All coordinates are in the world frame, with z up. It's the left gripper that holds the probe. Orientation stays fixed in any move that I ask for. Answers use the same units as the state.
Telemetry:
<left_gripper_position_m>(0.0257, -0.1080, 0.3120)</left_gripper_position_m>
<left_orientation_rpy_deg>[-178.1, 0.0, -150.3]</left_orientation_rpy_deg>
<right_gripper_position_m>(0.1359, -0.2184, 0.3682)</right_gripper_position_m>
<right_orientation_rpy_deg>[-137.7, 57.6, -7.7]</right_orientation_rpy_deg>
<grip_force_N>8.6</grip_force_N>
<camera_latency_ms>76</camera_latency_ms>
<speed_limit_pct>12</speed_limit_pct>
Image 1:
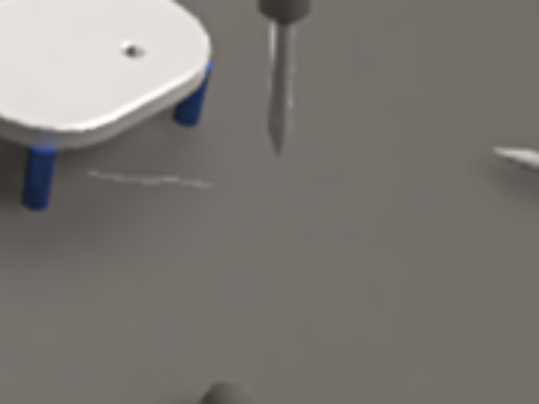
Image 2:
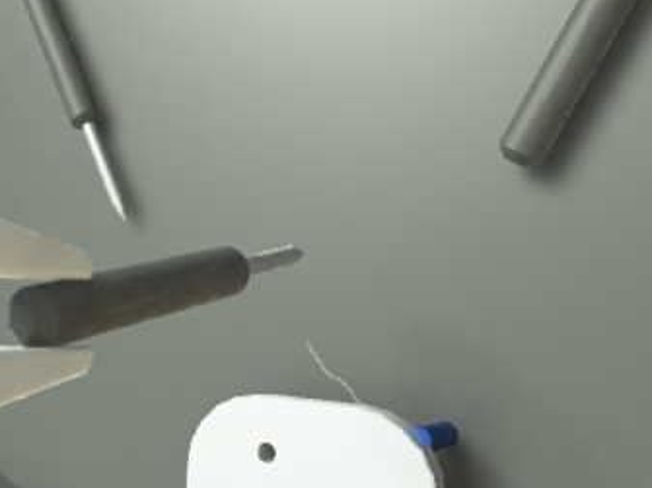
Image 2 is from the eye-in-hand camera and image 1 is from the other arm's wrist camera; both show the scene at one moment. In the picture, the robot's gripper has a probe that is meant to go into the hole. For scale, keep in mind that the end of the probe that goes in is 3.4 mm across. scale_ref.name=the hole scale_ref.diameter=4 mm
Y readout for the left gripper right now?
-0.1080 m

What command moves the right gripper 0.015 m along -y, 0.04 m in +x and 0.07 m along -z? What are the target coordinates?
(0.1759, -0.2334, 0.2982)
